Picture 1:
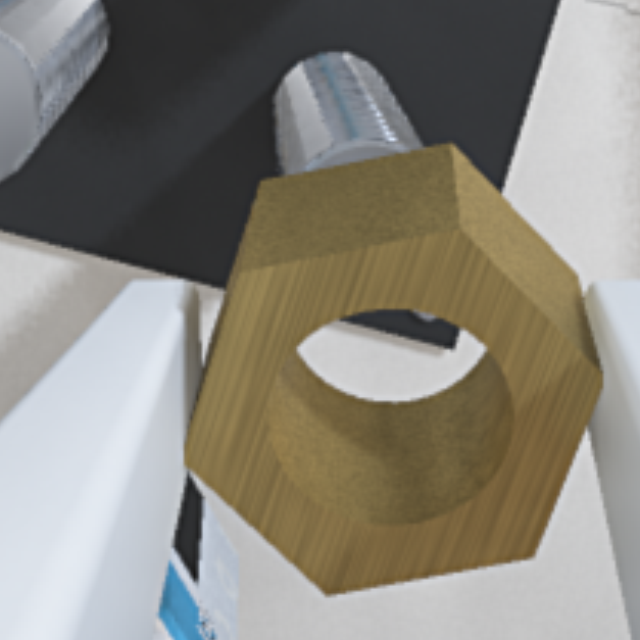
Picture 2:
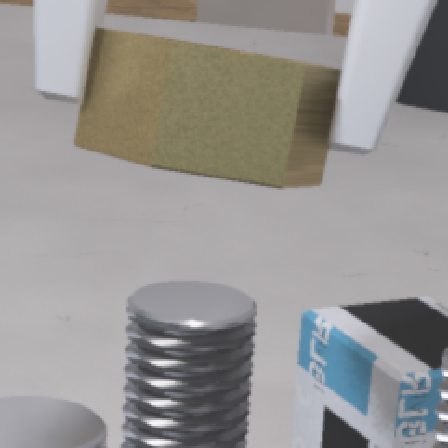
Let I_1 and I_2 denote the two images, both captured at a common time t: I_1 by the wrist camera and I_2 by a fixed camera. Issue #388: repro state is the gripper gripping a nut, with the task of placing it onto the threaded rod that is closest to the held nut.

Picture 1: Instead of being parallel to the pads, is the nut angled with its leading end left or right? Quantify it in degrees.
0 degrees

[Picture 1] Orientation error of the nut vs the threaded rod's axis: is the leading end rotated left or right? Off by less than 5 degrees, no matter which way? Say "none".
Right

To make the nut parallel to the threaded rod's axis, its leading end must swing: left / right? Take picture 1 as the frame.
Left

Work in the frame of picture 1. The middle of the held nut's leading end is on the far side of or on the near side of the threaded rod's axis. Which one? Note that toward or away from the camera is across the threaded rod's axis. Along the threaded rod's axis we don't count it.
Far side

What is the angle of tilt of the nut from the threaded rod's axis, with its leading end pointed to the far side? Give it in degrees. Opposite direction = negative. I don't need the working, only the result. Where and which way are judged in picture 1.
-9

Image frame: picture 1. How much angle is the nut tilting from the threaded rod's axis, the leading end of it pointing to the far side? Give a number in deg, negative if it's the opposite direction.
-9

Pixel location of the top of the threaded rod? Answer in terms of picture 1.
x=368, y=224

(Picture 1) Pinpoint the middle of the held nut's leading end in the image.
x=391, y=308

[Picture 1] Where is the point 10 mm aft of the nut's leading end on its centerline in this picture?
x=391, y=386

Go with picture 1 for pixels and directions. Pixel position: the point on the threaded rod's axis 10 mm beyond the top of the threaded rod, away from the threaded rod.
x=379, y=260

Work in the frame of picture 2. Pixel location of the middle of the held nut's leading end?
x=198, y=166

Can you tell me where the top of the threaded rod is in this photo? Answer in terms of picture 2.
x=192, y=300

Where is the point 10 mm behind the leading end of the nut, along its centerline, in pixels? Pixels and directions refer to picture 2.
x=214, y=80

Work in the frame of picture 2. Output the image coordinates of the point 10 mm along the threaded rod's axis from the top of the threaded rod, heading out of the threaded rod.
x=196, y=219

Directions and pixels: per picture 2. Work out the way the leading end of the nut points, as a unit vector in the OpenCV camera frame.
[-0.17, 0.96, 0.23]

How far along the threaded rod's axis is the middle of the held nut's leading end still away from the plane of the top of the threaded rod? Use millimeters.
15.8 mm

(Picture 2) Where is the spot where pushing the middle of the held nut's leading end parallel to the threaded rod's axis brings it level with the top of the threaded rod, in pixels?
x=191, y=294

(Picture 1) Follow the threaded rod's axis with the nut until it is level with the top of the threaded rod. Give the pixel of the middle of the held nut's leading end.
x=371, y=245

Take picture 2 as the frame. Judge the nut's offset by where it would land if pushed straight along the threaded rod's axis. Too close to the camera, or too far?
Too far.

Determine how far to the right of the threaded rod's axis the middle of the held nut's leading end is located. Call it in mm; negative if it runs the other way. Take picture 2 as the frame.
-0.2
